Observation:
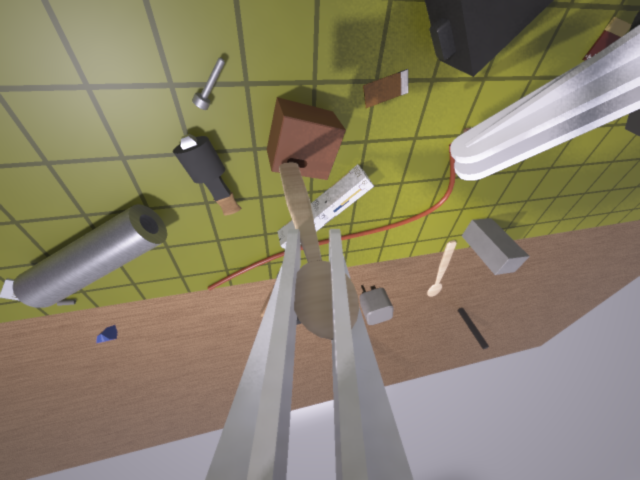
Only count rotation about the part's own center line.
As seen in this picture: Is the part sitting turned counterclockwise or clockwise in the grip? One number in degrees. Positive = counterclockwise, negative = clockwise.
1
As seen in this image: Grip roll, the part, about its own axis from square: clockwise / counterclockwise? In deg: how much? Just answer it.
1° counterclockwise
